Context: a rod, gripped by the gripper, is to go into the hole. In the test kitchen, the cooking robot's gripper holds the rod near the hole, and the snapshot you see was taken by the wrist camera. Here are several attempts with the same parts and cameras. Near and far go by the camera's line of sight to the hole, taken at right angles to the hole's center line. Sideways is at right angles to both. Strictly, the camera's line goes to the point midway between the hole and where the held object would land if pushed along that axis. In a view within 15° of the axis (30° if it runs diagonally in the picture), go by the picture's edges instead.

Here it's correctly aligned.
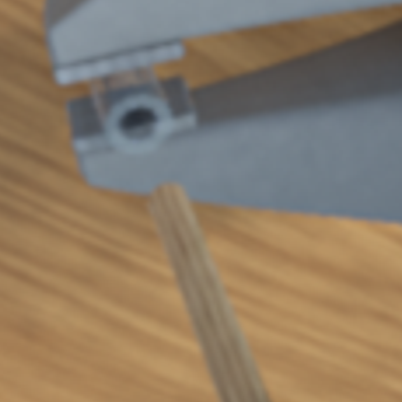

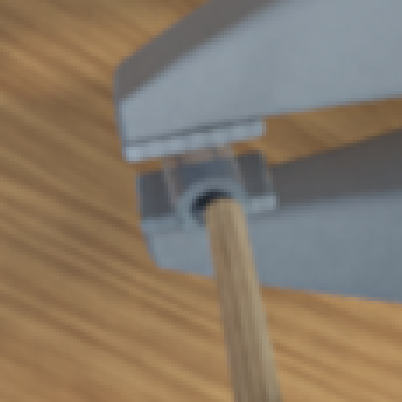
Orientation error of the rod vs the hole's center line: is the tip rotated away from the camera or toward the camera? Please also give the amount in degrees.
4° away
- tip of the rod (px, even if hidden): [223, 212]
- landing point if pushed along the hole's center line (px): [223, 210]

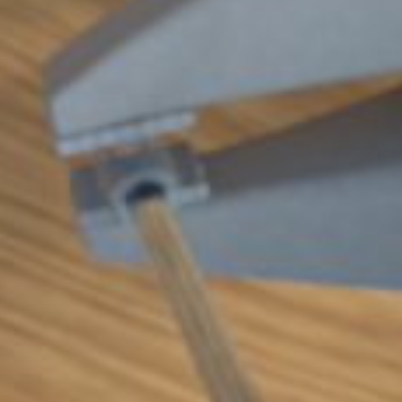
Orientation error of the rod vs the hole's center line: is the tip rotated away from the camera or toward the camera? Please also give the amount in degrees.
1° away
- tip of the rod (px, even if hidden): [151, 214]
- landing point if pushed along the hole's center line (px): [145, 199]

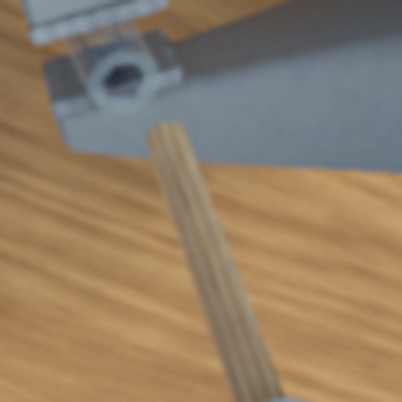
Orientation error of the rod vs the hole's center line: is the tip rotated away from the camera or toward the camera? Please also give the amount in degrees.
7° toward
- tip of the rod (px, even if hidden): [164, 133]
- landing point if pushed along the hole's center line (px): [135, 80]
